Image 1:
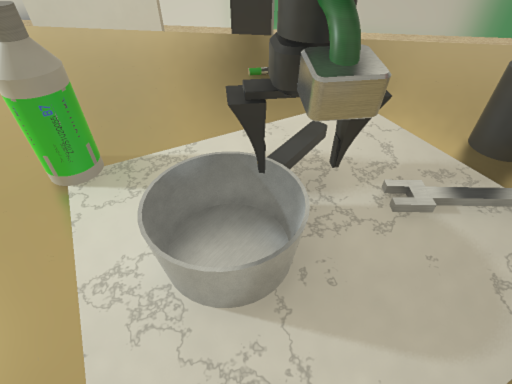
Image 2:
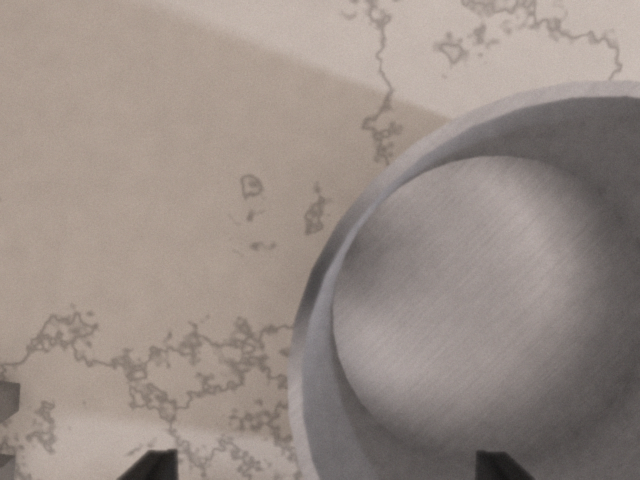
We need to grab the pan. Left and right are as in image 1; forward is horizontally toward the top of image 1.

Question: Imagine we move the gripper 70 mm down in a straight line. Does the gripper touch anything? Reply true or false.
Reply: false
